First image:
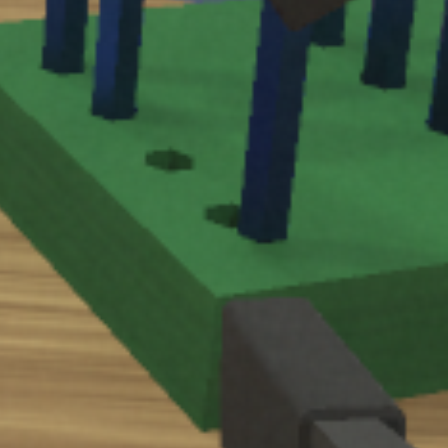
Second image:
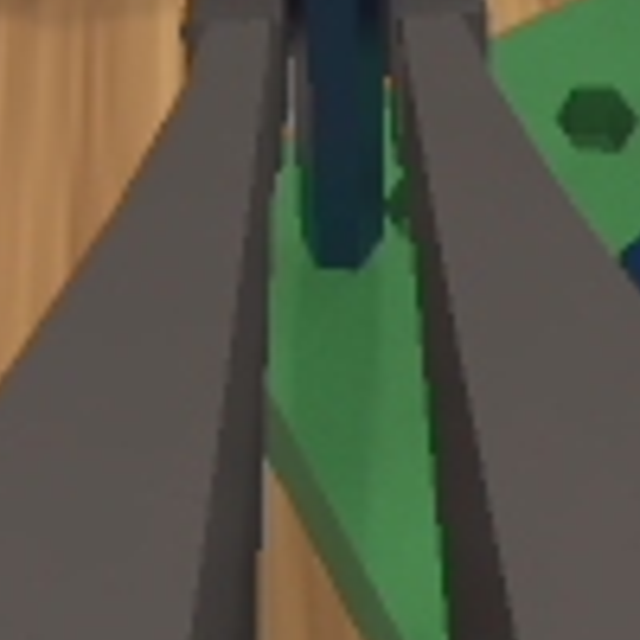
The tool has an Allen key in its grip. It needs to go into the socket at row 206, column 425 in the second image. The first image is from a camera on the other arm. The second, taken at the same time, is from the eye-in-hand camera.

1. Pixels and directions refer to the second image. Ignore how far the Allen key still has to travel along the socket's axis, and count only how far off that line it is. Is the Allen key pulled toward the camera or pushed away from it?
pulled

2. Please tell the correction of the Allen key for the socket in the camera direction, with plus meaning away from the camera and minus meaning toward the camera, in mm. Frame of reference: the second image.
+3.7 mm

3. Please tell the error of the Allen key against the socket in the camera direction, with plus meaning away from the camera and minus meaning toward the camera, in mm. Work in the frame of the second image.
-3.7 mm

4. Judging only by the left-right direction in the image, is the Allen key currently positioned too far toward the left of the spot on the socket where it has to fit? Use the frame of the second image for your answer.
Yes

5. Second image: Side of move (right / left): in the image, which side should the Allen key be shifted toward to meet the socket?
Right
